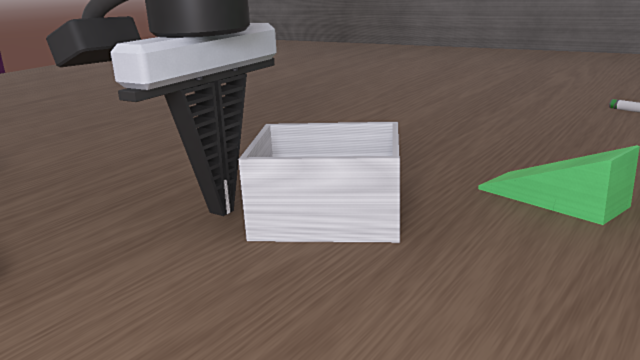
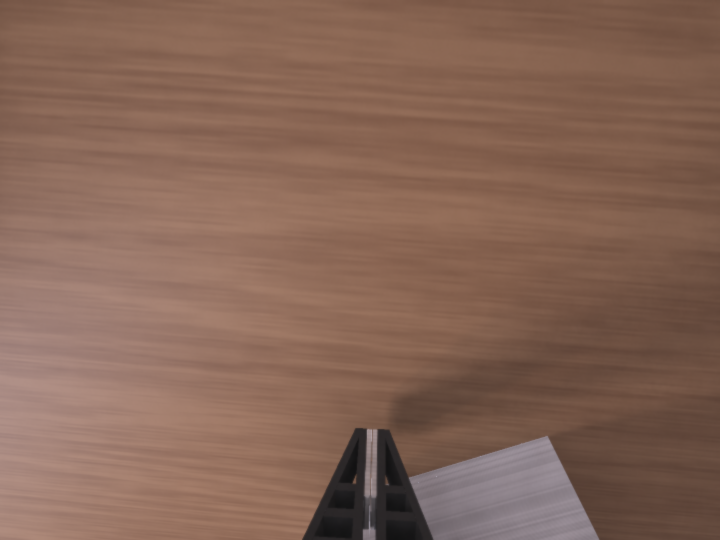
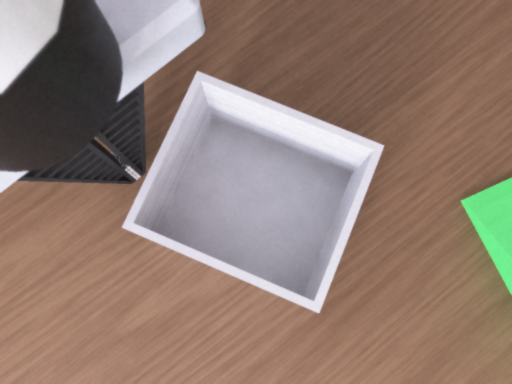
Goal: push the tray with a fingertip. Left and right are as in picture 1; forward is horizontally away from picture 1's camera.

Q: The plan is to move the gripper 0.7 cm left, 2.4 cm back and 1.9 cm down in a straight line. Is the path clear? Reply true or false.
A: false
